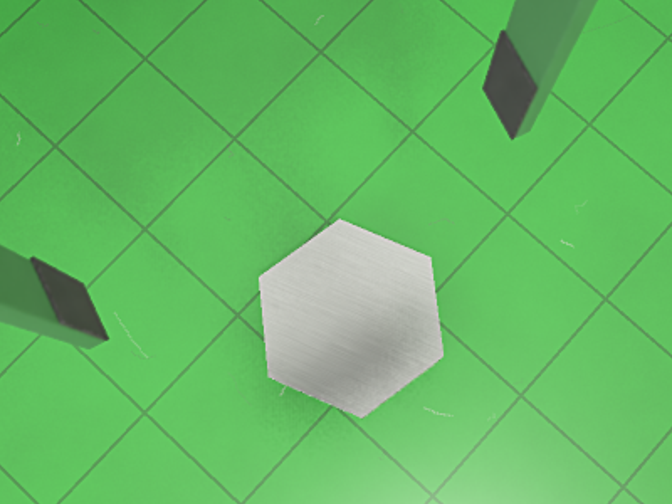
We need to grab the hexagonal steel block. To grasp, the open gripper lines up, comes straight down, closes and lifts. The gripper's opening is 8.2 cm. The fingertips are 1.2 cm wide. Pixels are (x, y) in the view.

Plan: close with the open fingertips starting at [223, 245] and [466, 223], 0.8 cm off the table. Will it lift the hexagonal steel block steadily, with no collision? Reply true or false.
false
